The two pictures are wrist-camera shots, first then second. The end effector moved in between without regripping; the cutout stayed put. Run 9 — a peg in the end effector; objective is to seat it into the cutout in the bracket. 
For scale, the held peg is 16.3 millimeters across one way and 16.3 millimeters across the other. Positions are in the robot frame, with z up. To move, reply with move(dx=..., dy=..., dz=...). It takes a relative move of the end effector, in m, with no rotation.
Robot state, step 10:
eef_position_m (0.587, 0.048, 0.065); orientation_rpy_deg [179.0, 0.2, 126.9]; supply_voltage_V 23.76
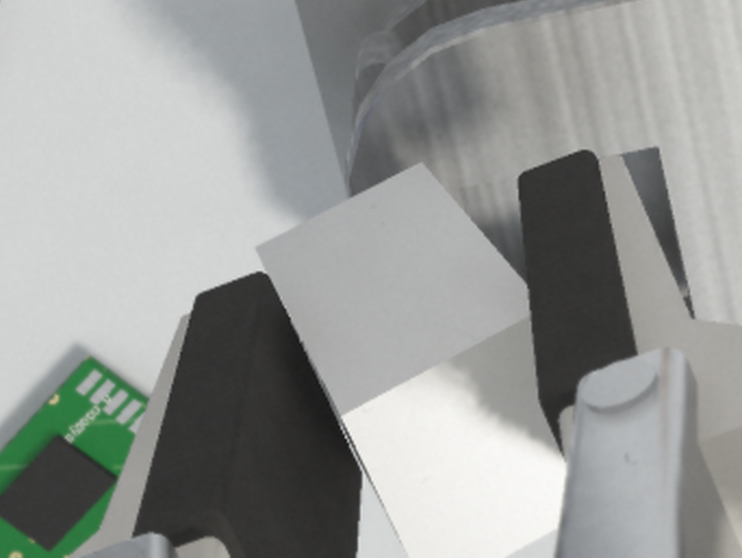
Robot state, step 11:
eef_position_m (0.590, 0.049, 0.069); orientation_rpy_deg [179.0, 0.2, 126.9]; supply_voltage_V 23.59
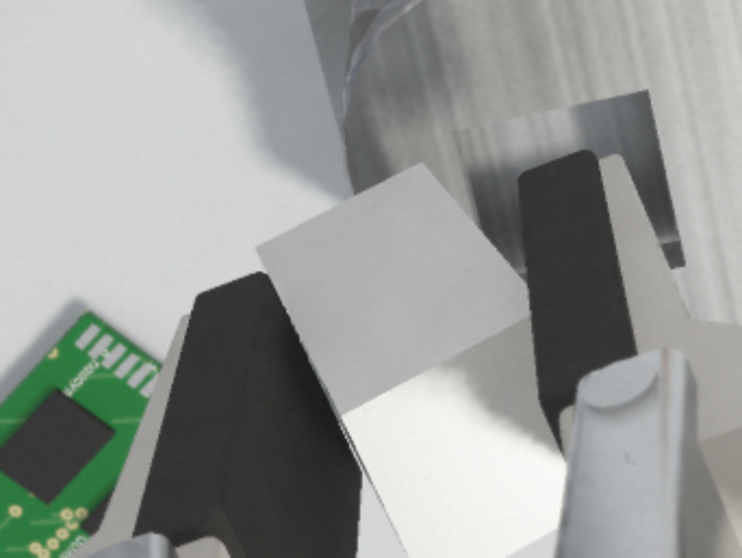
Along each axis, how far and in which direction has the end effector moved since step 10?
(0.003, 0.001, 0.004)
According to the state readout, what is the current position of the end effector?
(0.590, 0.049, 0.069)
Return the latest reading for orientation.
[179.0, 0.2, 126.9]
